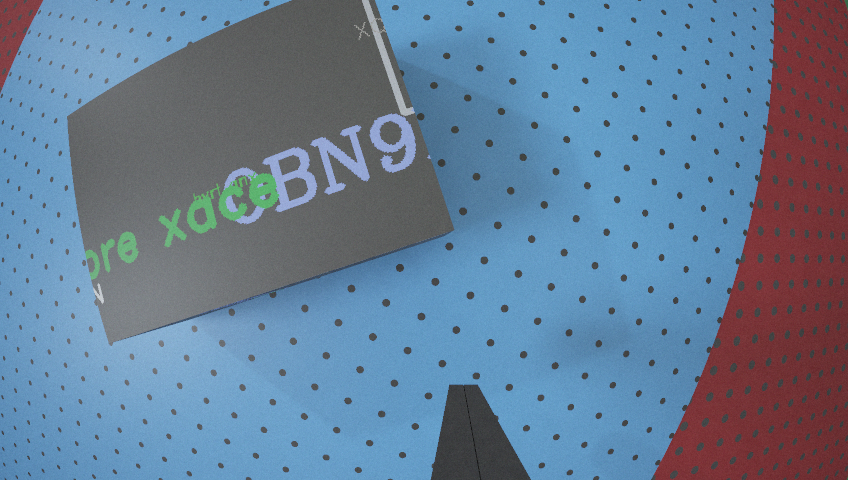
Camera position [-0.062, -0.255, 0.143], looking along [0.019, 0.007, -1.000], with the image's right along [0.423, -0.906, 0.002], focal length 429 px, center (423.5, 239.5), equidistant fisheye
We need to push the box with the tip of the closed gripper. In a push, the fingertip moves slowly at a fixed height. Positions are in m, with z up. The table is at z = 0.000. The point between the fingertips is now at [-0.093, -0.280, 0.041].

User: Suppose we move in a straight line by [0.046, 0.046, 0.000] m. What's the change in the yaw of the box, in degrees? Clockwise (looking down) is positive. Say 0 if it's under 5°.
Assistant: -22

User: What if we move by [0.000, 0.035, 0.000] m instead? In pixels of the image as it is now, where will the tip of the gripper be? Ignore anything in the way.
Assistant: [332, 345]

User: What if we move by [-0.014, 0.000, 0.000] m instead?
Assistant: [437, 447]

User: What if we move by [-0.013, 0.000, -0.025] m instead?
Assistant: [436, 410]

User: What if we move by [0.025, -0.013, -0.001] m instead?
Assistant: [550, 333]

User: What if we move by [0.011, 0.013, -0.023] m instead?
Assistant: [432, 328]

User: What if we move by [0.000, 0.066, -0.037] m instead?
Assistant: [274, 280]
